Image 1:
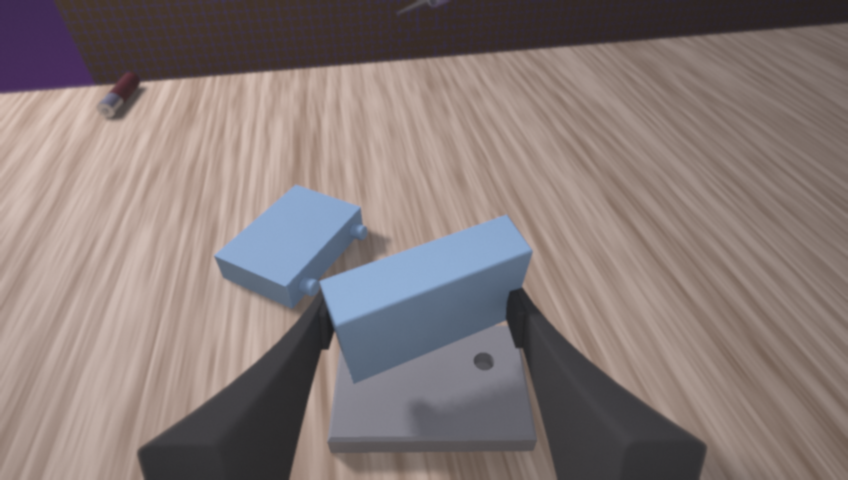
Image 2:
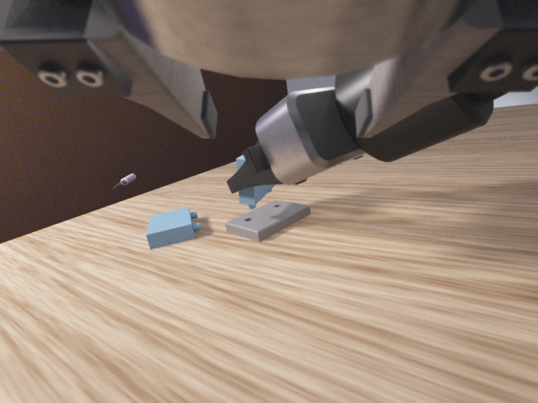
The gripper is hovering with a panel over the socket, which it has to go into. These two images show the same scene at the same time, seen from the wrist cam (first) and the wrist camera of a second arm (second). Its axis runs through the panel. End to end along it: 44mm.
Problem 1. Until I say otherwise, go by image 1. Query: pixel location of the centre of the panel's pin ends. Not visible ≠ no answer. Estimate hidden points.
(427, 340)

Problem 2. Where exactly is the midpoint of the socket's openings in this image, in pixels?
(431, 361)

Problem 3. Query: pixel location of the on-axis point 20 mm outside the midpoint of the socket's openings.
(431, 327)

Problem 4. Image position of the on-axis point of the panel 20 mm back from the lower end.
(427, 310)

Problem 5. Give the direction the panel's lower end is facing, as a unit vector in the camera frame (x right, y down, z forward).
[-0.01, 0.60, 0.80]

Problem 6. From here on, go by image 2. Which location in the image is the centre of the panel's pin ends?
(260, 199)

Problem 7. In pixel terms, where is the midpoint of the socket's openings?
(263, 212)

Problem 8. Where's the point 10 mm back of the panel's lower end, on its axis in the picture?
(260, 188)

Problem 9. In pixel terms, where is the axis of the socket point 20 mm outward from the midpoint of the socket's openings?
(260, 191)

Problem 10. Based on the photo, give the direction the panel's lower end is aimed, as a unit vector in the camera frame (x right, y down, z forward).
[0.03, 0.91, 0.41]

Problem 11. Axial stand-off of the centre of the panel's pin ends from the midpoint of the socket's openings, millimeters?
13.3 mm

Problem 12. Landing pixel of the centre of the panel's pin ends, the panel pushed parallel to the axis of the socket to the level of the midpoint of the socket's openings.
(262, 213)

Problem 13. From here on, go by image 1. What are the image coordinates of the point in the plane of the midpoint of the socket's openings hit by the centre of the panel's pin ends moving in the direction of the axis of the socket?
(426, 362)

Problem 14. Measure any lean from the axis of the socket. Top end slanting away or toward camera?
toward

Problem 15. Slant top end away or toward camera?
away

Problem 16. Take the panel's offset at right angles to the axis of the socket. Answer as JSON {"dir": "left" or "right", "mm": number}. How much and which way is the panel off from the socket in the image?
{"dir": "left", "mm": 1.4}

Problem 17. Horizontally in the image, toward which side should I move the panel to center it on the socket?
The right.

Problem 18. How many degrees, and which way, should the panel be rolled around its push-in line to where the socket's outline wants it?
23.6° clockwise.

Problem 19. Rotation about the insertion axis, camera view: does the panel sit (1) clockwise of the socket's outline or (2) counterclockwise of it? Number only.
2

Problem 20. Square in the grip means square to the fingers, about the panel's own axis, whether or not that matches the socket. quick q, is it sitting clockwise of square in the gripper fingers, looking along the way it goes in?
no

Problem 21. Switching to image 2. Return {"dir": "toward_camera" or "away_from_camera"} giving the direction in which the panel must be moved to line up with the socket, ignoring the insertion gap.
{"dir": "away_from_camera"}

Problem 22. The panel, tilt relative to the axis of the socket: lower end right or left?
left

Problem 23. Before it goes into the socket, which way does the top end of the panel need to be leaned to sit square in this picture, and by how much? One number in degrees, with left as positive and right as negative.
6.4°
